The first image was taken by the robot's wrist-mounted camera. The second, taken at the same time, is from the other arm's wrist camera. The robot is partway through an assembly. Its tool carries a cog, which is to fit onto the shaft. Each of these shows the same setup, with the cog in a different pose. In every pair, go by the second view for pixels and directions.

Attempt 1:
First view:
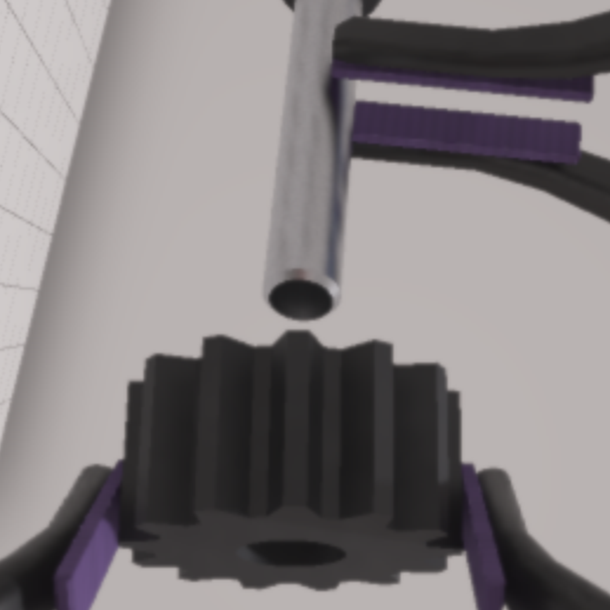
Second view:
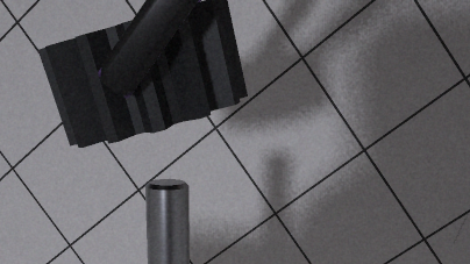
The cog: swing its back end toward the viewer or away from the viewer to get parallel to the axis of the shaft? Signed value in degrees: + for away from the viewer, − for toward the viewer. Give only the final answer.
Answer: +2
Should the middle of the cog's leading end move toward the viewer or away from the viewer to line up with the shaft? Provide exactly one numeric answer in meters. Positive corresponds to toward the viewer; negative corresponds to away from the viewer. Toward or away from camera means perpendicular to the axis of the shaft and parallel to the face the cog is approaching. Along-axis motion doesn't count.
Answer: -0.0001

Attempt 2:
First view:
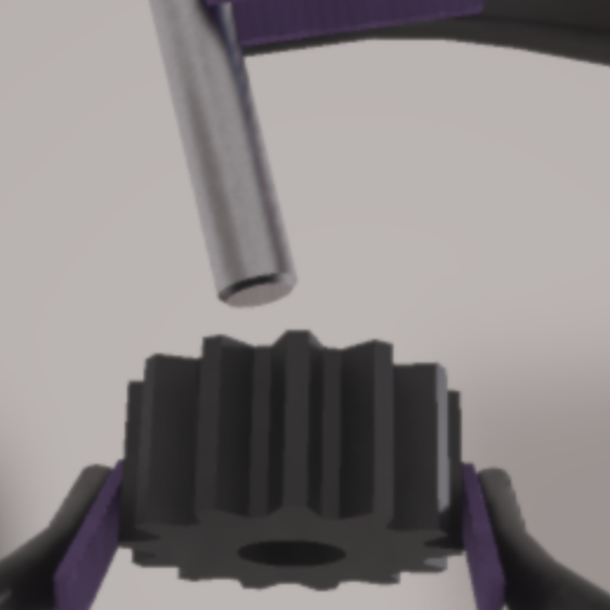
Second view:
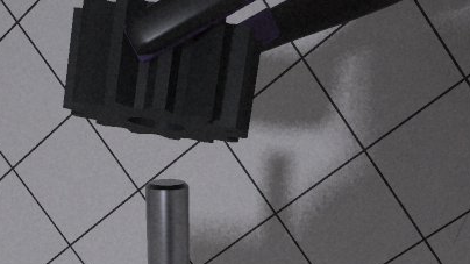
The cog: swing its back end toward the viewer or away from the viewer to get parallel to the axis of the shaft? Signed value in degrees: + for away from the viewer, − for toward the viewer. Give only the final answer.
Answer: -14
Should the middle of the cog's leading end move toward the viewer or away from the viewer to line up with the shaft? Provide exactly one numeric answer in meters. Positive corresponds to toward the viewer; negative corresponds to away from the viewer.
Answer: -0.0011

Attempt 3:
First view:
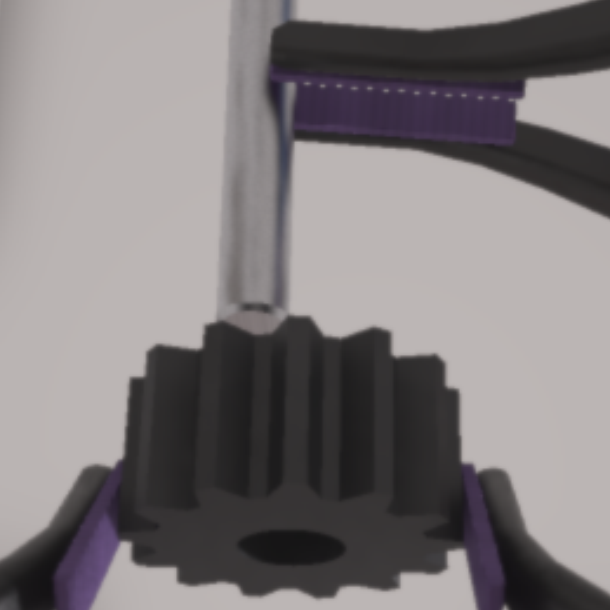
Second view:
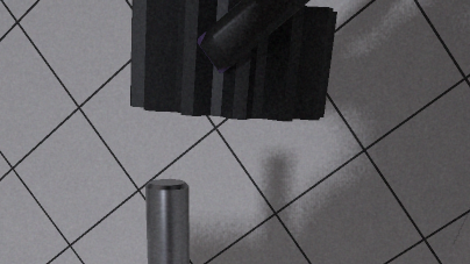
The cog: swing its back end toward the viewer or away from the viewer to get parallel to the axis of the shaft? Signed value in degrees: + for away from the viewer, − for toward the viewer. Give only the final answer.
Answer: 0
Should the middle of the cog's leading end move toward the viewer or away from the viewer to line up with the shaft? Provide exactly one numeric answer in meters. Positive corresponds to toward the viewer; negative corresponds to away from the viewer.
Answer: -0.0056

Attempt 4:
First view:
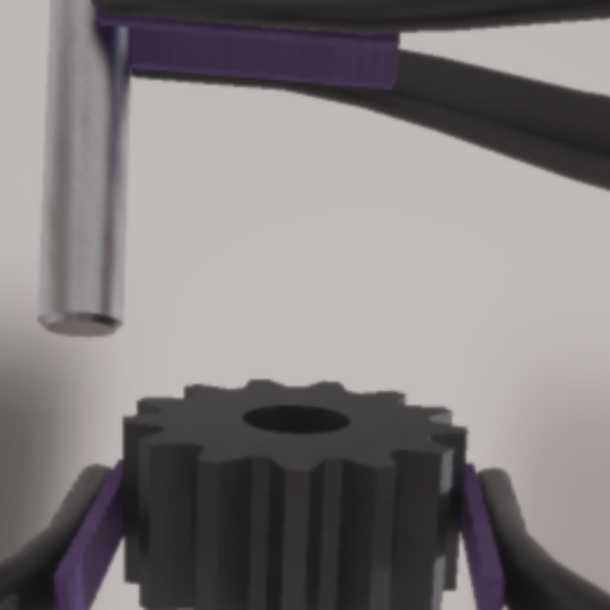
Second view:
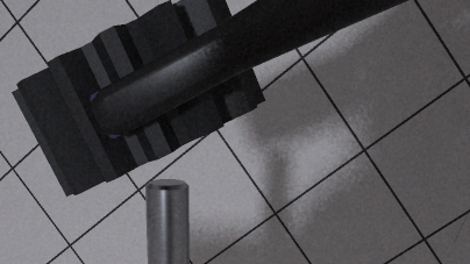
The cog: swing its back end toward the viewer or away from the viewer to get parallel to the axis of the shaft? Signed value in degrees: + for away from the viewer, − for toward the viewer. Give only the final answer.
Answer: -4
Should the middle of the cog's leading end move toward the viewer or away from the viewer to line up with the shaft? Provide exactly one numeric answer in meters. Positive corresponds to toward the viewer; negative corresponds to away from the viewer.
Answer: -0.0217

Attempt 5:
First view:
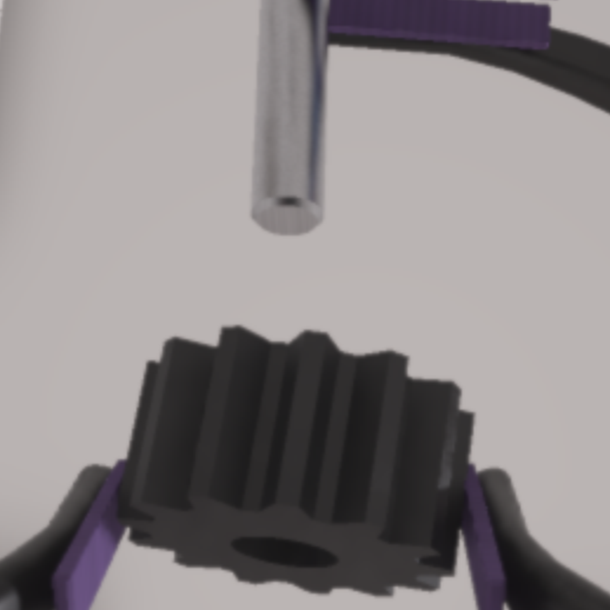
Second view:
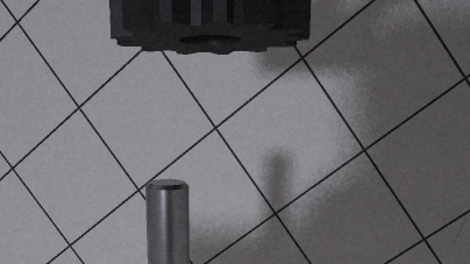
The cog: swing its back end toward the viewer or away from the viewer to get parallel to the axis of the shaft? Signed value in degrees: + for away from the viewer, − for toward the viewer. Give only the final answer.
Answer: -7
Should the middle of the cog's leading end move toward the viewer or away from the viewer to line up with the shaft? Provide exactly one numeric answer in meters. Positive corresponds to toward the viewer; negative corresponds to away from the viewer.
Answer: -0.0036

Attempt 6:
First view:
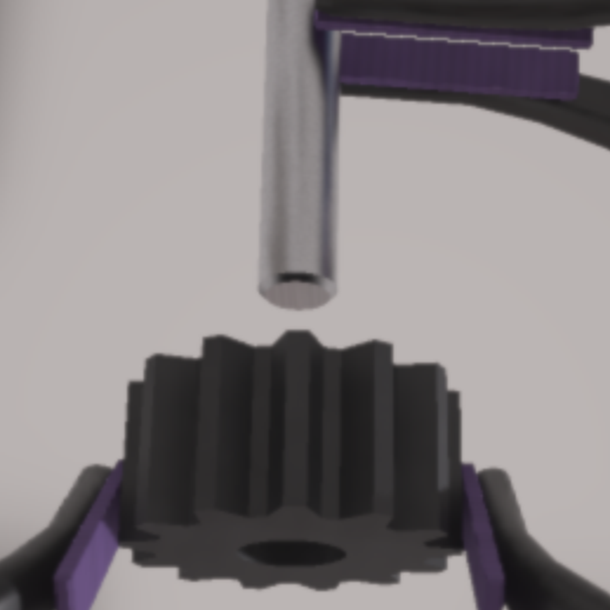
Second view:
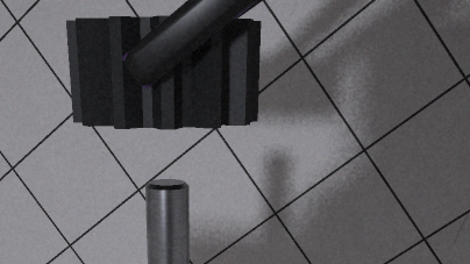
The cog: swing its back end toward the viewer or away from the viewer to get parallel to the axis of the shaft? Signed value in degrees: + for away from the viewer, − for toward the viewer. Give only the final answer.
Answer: 0
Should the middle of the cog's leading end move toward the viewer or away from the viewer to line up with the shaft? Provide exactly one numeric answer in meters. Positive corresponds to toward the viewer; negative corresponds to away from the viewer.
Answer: 0.0000
